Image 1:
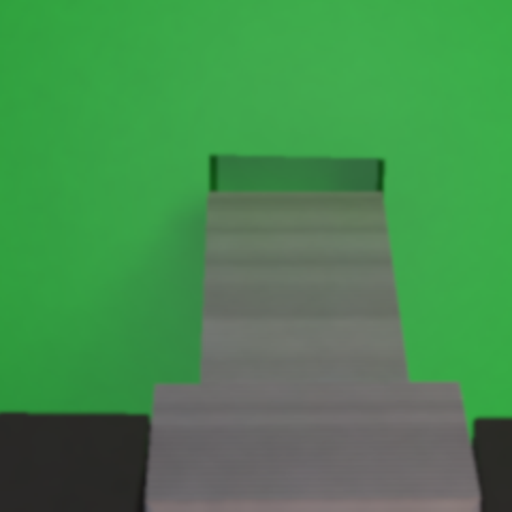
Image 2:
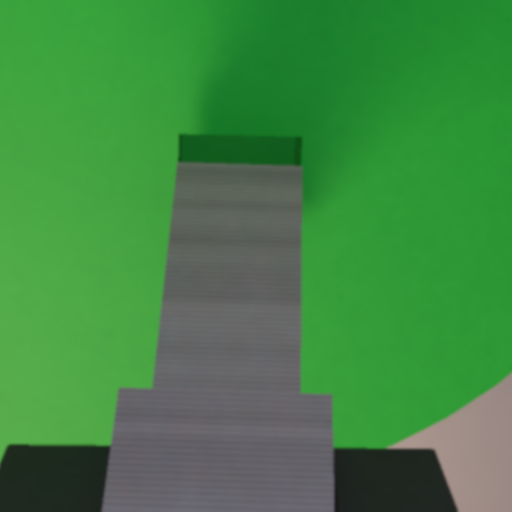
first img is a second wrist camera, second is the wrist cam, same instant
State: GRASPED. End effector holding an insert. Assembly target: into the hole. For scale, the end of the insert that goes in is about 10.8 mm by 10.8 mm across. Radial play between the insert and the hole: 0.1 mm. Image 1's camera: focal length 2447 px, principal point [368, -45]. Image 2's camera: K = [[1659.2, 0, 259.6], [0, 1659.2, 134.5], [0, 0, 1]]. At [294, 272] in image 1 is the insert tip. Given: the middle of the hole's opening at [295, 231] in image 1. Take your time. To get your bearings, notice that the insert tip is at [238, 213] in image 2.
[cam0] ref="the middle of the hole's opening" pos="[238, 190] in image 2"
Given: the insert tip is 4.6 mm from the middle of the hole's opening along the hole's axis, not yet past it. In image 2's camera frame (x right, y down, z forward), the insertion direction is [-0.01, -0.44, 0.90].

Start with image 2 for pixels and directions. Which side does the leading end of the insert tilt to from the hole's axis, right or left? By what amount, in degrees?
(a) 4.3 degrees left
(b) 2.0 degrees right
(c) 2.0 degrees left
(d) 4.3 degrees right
b
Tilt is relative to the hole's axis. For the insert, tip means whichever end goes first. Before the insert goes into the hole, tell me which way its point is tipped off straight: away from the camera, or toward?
Toward
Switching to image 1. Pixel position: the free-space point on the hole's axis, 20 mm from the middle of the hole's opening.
[290, 420]
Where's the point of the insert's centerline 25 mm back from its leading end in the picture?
[303, 468]
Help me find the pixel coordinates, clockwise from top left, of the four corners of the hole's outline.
[209, 154], [385, 158], [379, 305], [208, 301]
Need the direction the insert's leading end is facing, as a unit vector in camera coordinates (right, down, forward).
[-0.05, -0.29, 0.96]
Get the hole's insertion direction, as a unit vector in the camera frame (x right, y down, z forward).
[-0.01, -0.44, 0.90]
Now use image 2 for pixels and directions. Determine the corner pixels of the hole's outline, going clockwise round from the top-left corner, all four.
[178, 133], [302, 136], [297, 244], [177, 242]
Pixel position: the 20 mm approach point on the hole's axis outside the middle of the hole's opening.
[238, 306]
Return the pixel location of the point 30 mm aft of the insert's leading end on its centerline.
[224, 463]
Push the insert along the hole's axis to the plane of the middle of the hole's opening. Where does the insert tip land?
[238, 189]
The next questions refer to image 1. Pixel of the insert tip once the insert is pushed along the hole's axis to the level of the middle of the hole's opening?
[295, 232]
